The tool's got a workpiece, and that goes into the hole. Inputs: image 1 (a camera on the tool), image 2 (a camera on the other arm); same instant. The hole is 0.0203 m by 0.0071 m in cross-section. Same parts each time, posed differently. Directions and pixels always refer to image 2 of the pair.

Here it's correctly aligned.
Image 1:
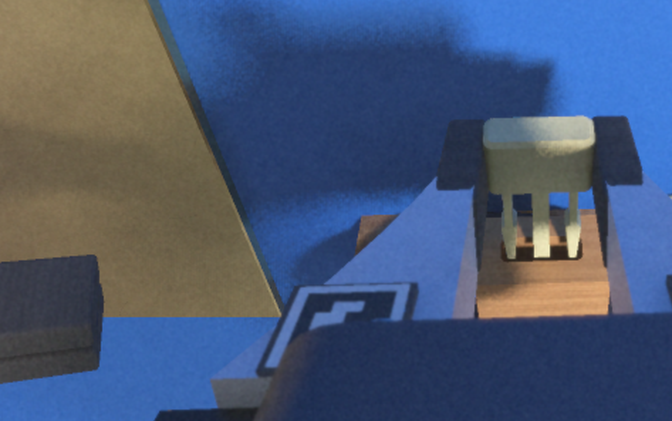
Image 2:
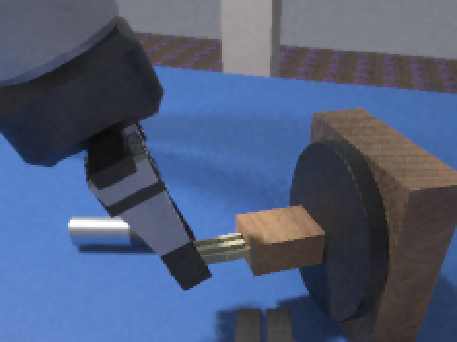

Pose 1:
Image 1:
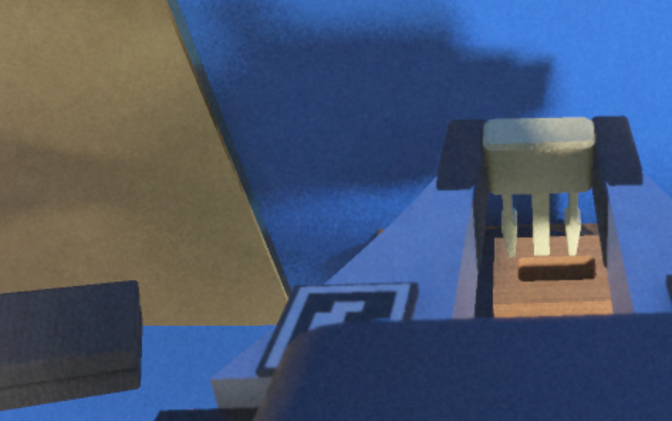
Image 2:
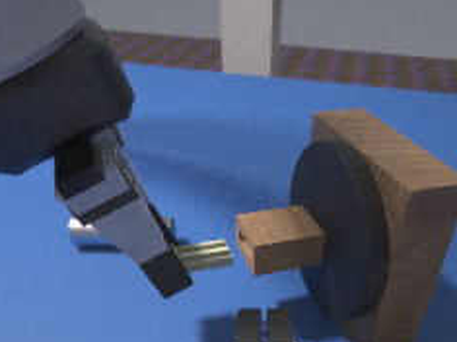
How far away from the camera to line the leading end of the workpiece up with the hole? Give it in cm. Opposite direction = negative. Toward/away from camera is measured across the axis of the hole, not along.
+0.30

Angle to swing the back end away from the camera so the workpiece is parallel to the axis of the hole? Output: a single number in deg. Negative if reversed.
0
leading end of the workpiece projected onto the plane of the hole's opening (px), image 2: (247, 249)

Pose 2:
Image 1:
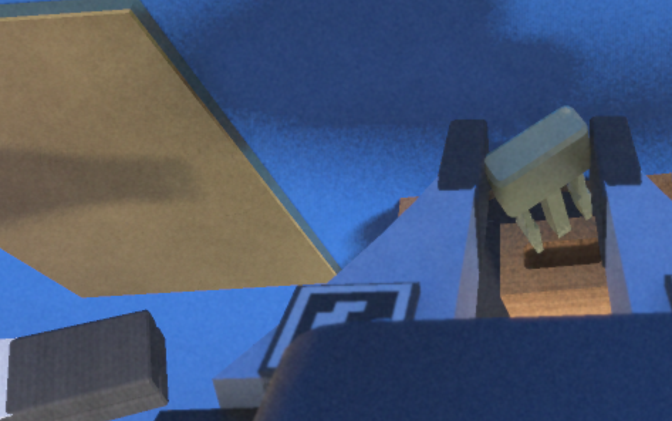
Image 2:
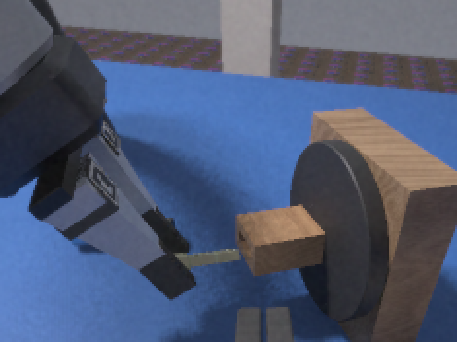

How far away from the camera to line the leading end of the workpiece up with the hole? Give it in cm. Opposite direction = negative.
-0.29

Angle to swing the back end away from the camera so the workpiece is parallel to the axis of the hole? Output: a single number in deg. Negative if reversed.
+2
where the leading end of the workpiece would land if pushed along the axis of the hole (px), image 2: (245, 252)
